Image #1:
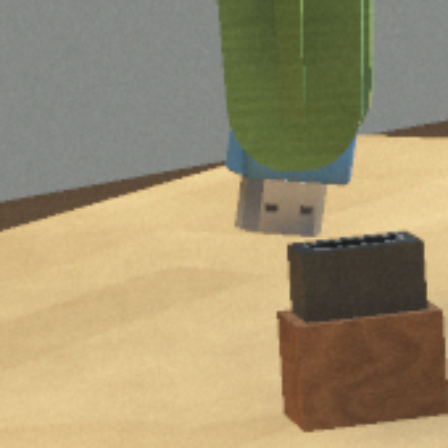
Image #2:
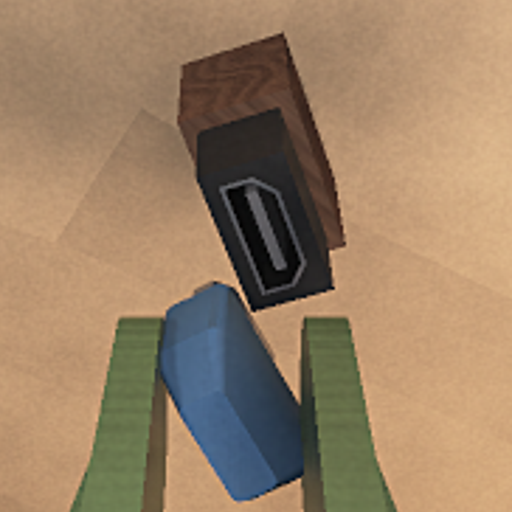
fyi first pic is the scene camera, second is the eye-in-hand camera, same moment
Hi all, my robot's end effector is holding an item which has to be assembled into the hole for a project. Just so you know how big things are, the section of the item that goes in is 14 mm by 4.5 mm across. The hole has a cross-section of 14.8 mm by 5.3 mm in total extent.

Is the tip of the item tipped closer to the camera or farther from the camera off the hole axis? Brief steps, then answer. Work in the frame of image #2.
Tip at (238, 328)
20 mm back along its center line: (231, 413)
If it were straight, that would be at (240, 445)
The difference has a component of 29.6 px closer to the camera
At about 7.3 px/mm, that's 29.6 / 7.3 = 4.1 mm
Its rear end leans asin(4.1 / 20) = 12° that way, so its tip points farther from the camera
Answer: Farther

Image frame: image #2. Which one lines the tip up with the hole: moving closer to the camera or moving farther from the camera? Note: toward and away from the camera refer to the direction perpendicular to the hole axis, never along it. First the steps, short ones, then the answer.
Image #2: tip at (238, 328), hole at (267, 235)
Image #1: tip at (279, 233), hole at (354, 242)
Let g be the gap along the axis, d the offset away from image #2's camera, and s the offset to the right in image #2
s ≈ -3.7 mm
In image #2 it looks 11.0 mm out along the axis: 0.54 g + 0.84 d + 0.02 s = 11.0
In image #1 it looks 2.3 mm out along the axis: 0.98 g + 0.01 d - 0.18 s = 2.3
Solving: g = 1.5 mm, d = 12.2 mm
Answer: Closer

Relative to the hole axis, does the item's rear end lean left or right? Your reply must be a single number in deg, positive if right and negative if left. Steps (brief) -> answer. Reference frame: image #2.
Tip at (238, 328)
20 mm back along its center line: (231, 413)
If it were straight, that would be at (240, 445)
The difference has a component of 8.0 px left
At about 9.6 px/mm, that's 8.0 / 9.6 = 0.8 mm
Its rear end leans asin(0.8 / 20) = 2° that way, so its tip points right
Answer: -2

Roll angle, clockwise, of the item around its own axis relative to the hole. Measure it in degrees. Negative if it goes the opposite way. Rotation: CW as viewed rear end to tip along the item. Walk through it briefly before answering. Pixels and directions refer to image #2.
Across its tip, its midline runs from (222, 336) to (255, 320)
Matched to the hole, that would run from (221, 333) to (256, 323)
So it's rolled about 10° counterclockwise
Answer: -10
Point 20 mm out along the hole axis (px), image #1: (346, 118)
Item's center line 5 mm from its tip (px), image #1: (283, 202)
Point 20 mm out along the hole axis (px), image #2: (273, 343)
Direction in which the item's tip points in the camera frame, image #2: [0.04, -0.30, 0.95]
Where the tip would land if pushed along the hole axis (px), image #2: (238, 320)
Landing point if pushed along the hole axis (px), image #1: (280, 242)
